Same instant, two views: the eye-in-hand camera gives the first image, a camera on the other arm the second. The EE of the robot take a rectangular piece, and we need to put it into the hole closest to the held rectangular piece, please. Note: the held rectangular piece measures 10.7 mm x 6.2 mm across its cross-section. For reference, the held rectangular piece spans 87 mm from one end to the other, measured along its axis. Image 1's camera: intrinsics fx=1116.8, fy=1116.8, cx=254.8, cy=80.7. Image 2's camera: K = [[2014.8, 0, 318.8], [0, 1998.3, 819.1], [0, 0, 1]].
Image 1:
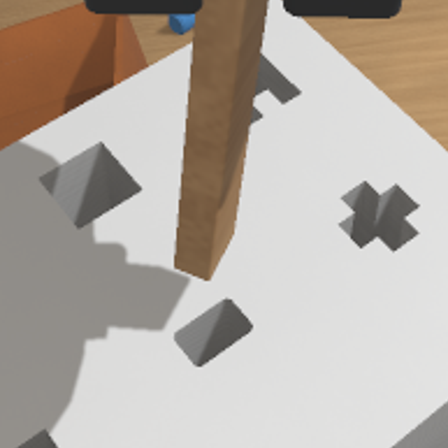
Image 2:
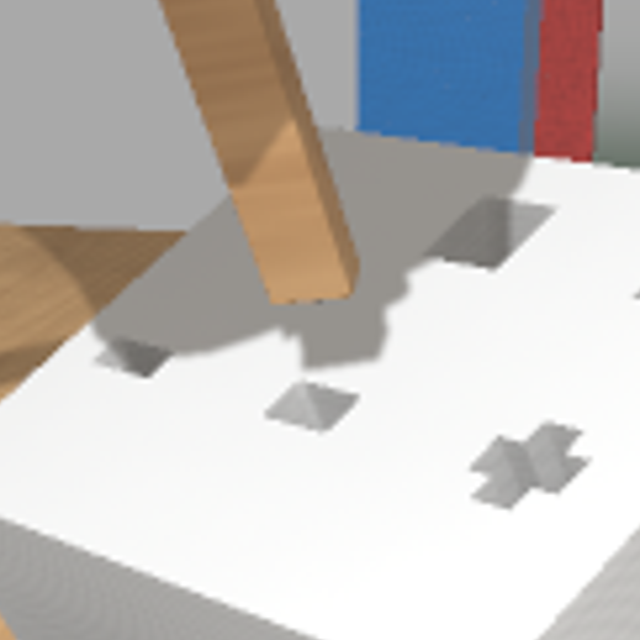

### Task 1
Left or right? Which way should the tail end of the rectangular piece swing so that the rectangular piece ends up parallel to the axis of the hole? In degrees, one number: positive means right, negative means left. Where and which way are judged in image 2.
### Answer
-4
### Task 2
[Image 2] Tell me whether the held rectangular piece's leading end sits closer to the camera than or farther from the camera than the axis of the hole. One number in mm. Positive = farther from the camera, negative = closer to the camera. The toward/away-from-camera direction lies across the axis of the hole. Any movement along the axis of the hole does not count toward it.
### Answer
0.8
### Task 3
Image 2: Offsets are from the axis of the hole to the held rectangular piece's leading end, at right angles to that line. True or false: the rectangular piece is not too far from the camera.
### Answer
False
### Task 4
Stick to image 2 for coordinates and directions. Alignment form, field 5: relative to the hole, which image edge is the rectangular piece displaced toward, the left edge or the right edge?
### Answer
Right edge
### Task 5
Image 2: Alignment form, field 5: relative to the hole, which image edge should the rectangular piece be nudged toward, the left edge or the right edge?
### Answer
Left edge
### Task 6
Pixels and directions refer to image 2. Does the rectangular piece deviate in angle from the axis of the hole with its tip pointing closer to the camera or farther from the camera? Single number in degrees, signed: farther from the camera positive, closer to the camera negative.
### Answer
5
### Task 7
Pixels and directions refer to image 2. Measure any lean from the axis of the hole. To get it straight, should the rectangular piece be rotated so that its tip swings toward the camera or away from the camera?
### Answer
Toward the camera
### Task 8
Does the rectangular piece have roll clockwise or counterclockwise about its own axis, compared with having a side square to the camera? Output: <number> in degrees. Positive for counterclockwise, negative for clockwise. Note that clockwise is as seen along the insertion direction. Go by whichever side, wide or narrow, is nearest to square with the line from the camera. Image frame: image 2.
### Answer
-24
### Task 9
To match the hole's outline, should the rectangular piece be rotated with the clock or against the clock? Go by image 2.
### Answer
with
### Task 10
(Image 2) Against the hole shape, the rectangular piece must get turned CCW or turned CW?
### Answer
CW
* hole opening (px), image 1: (213, 331)
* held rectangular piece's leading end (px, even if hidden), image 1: (204, 250)
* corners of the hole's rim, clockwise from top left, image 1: (170, 335), (228, 295), (255, 327), (197, 369)
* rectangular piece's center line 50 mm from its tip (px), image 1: (231, 18)
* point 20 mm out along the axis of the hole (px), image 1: (212, 270)
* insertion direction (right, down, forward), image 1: [-0.02, 0.64, 0.77]
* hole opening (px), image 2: (311, 406)
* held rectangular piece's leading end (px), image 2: (316, 287)
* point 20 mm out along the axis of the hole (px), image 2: (251, 277)
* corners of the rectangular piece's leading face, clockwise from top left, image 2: (284, 277), (358, 269), (350, 297), (274, 305)
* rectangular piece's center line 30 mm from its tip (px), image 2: (242, 71)
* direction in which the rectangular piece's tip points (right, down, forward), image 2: [0.27, 0.60, 0.75]
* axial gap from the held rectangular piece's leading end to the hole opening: 14.5 mm
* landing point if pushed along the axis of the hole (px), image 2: (357, 380)
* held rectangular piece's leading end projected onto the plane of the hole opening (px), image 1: (205, 295)
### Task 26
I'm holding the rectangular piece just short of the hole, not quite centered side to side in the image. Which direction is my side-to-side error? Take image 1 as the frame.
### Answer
Leftward.
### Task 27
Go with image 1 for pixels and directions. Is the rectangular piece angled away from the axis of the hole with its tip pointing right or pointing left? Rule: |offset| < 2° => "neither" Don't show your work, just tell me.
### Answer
left
